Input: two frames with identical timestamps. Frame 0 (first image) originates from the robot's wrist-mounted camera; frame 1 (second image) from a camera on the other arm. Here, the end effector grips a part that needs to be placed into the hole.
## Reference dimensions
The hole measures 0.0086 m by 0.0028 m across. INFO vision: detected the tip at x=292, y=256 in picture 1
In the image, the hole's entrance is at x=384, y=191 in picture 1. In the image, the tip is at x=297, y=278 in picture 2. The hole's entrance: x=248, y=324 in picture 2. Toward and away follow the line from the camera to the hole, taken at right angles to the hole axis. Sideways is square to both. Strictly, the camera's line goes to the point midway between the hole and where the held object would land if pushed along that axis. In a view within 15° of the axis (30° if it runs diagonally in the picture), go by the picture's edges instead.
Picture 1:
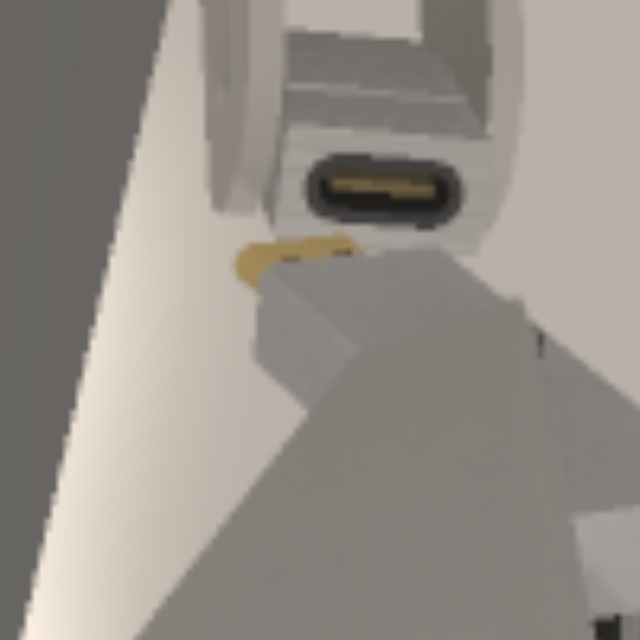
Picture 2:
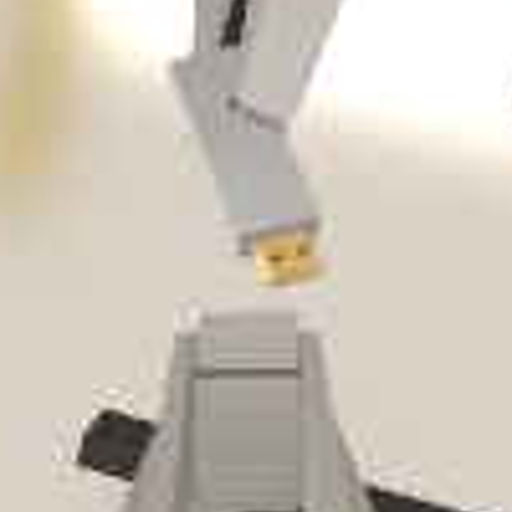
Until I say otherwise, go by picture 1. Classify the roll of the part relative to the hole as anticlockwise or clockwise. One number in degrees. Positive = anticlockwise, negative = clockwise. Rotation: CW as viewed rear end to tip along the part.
3

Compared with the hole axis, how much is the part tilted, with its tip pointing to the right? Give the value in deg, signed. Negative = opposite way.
-15

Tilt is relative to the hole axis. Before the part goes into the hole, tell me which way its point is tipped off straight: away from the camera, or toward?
Toward

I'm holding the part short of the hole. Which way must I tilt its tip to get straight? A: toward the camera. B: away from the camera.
B

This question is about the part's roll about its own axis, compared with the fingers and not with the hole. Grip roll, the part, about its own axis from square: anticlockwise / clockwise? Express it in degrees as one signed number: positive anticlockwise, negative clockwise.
-25
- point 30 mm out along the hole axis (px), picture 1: x=472, y=366
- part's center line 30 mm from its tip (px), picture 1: x=539, y=469
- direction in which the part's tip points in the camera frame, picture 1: [-0.47, -0.42, 0.78]
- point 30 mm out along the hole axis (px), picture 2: x=247, y=137
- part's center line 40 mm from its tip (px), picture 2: x=206, y=68
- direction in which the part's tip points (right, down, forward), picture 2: [0.33, 0.72, -0.61]
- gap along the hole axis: 7.9 mm
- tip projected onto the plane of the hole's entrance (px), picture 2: x=299, y=331
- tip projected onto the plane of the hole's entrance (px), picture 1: x=276, y=213
